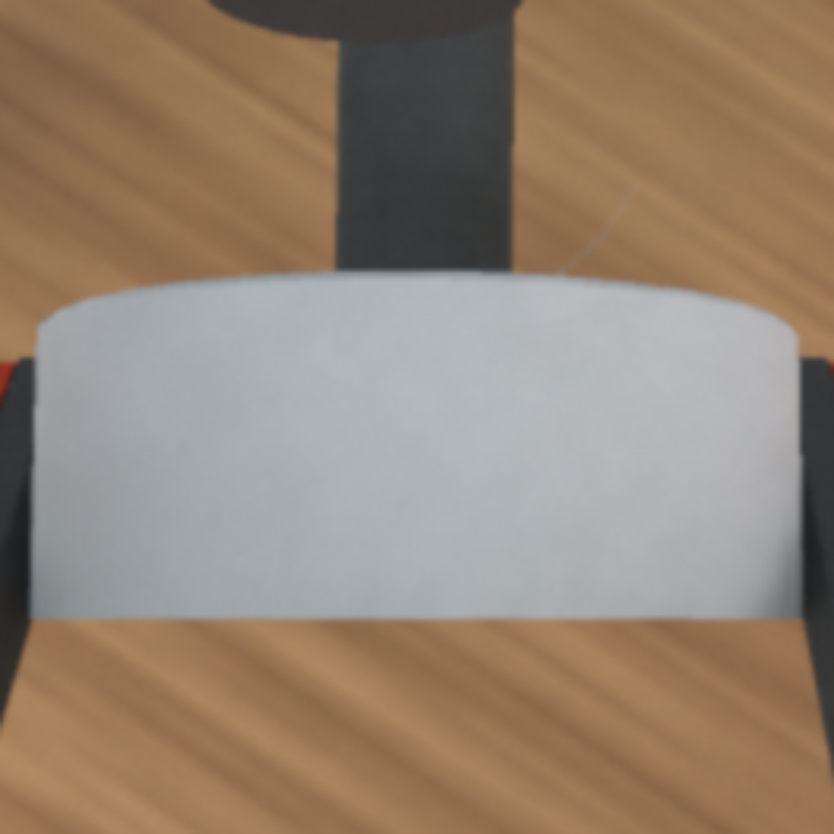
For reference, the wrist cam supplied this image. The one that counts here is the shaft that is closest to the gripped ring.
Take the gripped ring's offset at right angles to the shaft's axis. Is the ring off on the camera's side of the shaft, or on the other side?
the camera's side
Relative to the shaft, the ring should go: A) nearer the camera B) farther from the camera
B
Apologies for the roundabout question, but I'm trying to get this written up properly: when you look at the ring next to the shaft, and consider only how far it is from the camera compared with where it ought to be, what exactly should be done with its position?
Move it farther from the camera
